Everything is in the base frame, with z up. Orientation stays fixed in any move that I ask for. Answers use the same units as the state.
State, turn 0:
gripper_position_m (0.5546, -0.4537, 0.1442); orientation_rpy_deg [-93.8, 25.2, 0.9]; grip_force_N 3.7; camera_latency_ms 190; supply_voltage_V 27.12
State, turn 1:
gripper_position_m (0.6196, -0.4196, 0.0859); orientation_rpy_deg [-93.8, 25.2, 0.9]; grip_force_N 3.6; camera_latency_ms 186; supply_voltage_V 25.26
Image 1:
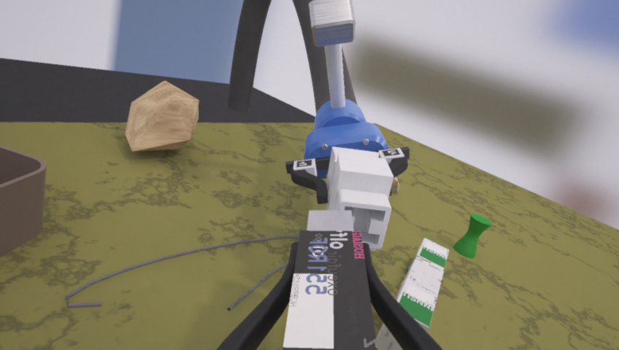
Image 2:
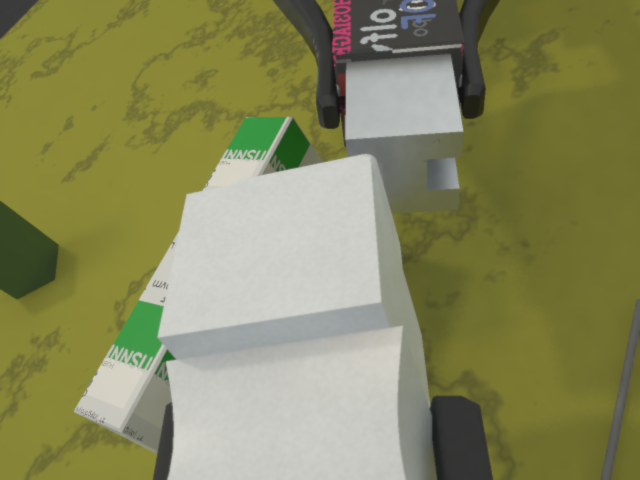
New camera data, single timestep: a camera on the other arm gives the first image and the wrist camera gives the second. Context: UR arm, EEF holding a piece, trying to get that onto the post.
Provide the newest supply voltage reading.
25.26 V
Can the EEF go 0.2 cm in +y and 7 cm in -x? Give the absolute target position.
(0.5496, -0.4176, 0.0859)
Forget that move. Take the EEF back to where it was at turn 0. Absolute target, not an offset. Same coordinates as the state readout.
(0.5546, -0.4537, 0.1442)
